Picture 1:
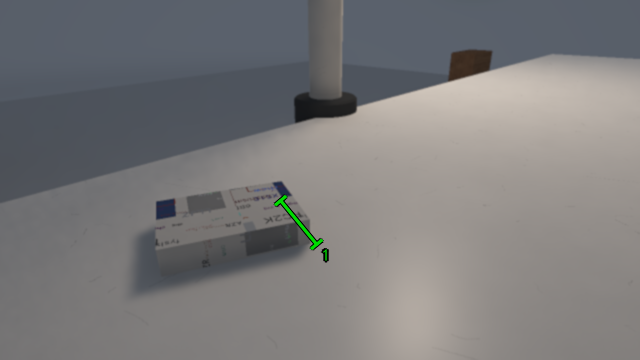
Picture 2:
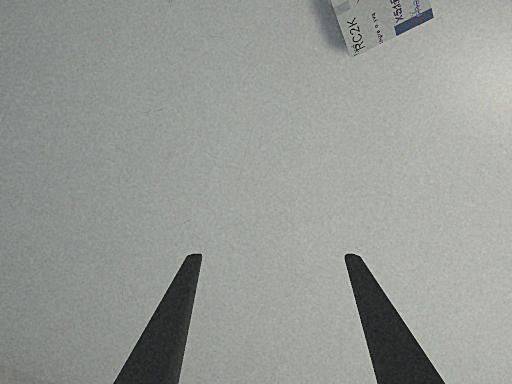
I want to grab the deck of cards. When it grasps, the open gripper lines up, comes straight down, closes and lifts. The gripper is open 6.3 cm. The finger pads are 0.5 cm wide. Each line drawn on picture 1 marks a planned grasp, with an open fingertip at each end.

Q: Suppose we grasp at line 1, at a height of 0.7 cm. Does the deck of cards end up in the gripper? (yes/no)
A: no
